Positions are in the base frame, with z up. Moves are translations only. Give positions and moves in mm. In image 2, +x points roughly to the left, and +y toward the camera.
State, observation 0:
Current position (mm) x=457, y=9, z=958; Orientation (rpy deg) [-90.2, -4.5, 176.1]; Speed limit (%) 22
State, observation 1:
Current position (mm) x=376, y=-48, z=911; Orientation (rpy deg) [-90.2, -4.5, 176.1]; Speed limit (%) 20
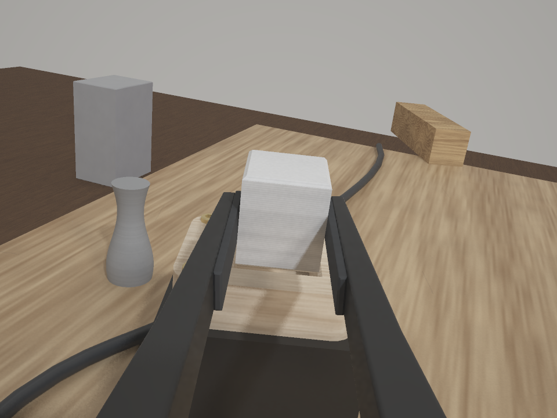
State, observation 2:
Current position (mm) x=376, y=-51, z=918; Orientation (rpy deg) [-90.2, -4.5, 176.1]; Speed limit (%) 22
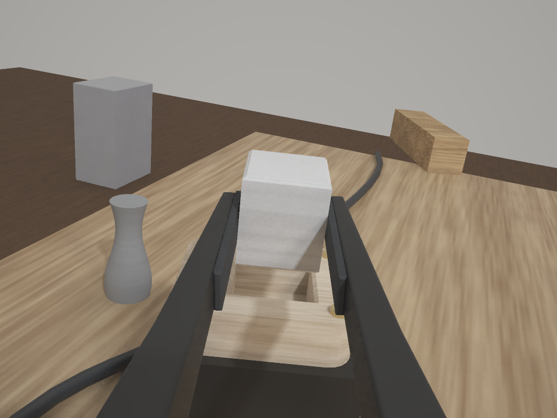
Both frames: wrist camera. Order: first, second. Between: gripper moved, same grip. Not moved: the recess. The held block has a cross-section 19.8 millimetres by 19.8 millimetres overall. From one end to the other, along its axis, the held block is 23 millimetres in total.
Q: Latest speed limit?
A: 22%
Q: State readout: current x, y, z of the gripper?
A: x=376, y=-51, z=918
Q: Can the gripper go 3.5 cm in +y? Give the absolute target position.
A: x=376, y=-16, z=918
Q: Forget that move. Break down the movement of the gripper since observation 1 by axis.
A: x=0, y=-3, z=7
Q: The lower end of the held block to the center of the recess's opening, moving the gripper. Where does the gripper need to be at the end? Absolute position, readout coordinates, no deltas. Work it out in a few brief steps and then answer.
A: Now at x=376, y=-51, z=918
Move by x=-2, y=-23, z=-20
x: 376 - 2 = 374
y: -51 - 23 = -74
z: 918 - 20 = 898
Answer: x=374, y=-74, z=898
